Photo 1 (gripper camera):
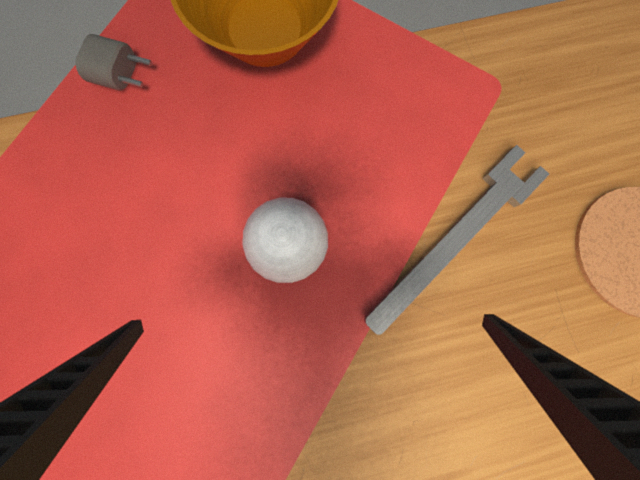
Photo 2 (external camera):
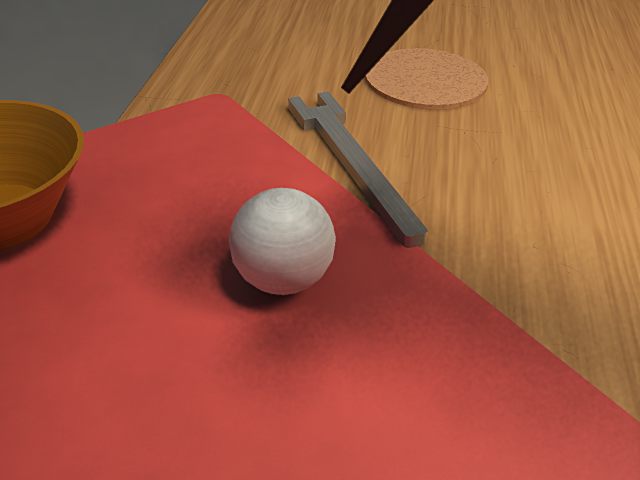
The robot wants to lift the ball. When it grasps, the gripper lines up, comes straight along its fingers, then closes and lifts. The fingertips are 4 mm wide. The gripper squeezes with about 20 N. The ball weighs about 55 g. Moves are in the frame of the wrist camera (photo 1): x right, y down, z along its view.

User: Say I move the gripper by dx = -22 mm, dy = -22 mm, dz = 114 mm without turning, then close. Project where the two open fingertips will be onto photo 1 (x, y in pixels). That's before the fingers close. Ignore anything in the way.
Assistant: (207, 243) and (360, 241)

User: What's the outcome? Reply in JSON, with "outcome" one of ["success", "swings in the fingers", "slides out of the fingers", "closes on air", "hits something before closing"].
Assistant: {"outcome": "success"}
